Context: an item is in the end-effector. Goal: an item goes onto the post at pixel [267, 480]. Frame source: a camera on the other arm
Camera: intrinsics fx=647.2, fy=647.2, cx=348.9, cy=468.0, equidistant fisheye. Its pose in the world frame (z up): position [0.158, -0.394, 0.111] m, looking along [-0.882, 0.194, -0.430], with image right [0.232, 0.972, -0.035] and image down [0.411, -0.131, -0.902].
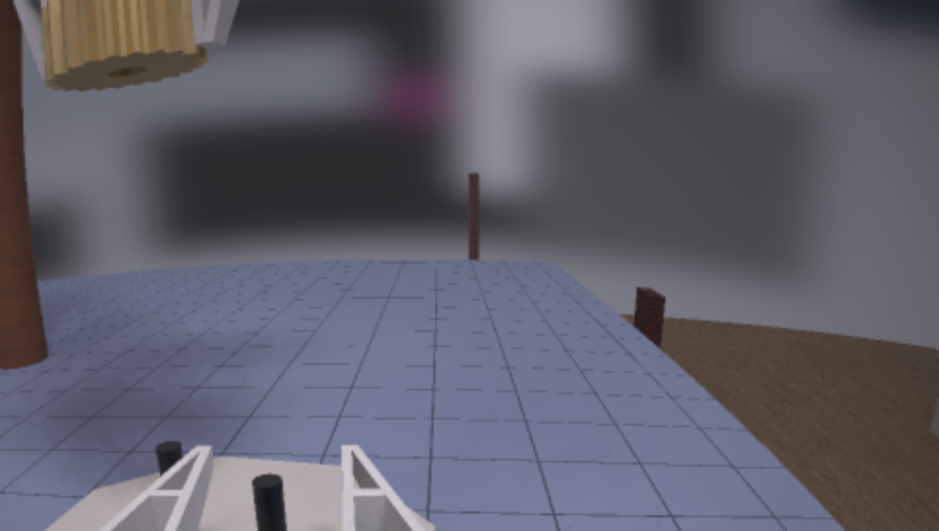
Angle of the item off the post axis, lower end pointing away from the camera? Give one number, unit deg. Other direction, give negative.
-1

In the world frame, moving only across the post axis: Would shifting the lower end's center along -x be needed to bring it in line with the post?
no

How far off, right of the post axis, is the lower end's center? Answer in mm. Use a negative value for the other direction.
-20

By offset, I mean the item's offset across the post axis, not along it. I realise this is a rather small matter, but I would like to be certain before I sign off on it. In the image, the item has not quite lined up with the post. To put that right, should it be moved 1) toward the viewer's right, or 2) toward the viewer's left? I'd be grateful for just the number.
1

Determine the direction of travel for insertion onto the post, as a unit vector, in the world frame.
[0.00, 0.00, -1.00]

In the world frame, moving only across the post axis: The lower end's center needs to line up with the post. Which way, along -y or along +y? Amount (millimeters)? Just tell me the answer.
+y, 20 mm

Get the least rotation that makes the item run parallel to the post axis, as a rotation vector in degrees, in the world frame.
[-2, 1, 0]

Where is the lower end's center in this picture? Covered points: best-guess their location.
x=126, y=72

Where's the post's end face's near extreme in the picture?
x=269, y=487

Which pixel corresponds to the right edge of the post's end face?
x=282, y=478

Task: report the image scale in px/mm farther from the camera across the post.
2.1

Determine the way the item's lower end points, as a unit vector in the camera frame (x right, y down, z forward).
[0.08, 0.90, 0.42]

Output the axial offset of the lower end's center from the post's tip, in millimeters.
84 mm

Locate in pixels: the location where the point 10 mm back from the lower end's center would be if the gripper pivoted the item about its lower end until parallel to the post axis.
x=124, y=21

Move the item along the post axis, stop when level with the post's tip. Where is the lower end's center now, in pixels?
x=173, y=490
